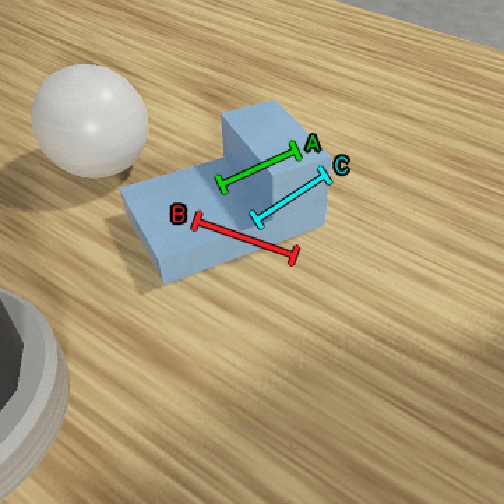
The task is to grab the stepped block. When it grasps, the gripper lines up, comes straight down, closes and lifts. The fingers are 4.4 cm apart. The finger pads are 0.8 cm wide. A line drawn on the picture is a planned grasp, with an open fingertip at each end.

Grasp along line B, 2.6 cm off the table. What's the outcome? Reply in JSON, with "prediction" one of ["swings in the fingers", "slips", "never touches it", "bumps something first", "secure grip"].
{"prediction": "never touches it"}
